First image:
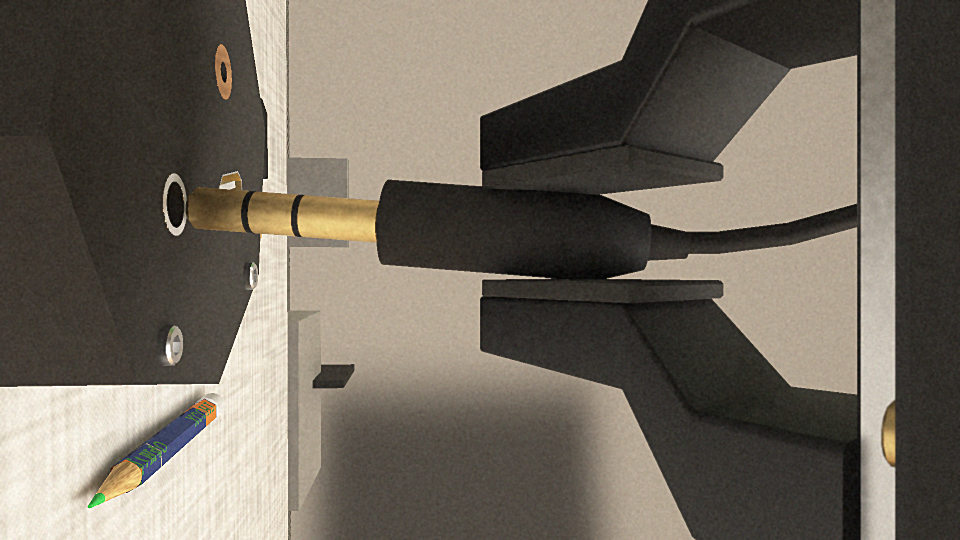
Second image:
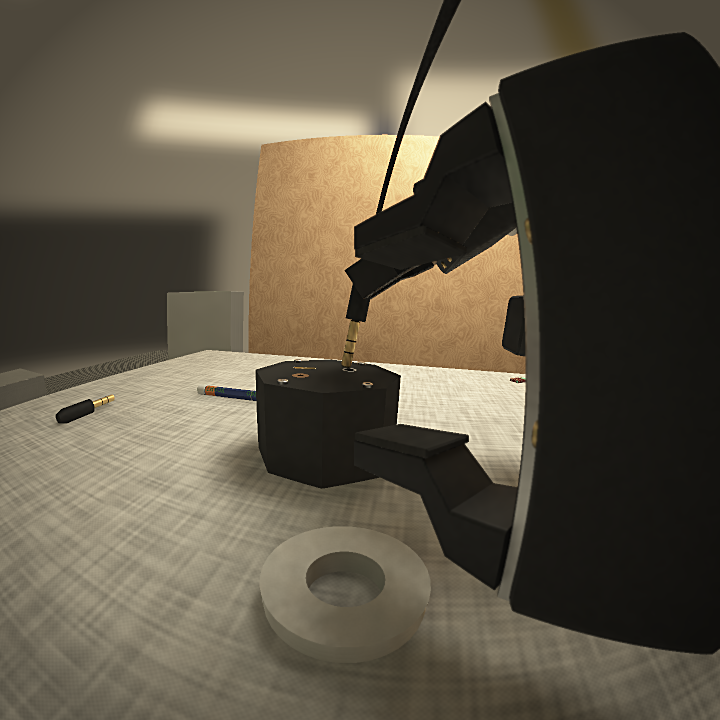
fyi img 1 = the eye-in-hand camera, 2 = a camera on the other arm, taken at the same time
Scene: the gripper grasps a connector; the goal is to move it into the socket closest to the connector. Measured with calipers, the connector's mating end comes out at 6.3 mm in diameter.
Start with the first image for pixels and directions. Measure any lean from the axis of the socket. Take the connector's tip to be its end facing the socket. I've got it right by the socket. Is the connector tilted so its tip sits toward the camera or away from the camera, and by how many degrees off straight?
Tip away from the camera, 9°

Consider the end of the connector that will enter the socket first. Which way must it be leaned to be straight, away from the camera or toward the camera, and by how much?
Toward the camera, 9°

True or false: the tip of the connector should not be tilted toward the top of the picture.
True

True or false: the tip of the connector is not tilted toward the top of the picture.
False

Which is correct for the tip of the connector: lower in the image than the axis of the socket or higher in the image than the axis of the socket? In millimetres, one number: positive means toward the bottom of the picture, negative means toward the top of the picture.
+0.4

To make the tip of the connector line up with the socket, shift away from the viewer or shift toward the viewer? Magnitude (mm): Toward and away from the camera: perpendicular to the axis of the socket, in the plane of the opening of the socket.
Toward, 2.4 mm

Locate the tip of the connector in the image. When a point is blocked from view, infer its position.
(192, 207)

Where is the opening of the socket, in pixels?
(175, 204)

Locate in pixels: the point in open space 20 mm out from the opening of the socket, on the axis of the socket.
(312, 205)

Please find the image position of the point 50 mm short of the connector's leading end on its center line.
(519, 232)

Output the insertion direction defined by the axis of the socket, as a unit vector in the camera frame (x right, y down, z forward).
[-1.00, 0.00, -0.08]

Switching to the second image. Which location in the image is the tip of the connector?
(345, 366)

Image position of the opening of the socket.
(349, 369)

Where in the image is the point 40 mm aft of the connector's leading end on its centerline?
(358, 304)

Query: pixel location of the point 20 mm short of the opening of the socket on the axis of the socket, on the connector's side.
(350, 338)

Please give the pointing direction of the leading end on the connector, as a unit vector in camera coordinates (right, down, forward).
[-0.20, 0.97, 0.13]

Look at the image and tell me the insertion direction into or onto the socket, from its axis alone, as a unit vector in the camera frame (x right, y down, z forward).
[-0.05, 0.98, 0.18]

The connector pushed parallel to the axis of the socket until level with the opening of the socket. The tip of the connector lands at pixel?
(345, 369)

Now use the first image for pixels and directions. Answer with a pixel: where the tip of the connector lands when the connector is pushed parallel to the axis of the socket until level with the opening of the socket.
(181, 207)

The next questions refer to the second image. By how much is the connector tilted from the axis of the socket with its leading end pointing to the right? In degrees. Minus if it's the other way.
-9
